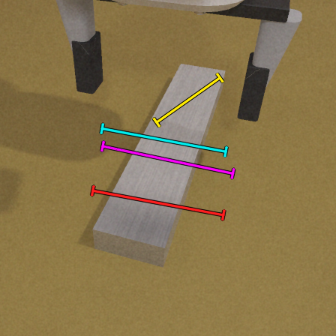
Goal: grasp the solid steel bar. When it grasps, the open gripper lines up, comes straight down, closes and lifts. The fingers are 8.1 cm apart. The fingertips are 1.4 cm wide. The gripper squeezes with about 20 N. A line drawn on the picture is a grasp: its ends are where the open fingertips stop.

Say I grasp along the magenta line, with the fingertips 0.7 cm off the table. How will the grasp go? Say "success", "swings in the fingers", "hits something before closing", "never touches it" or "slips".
success
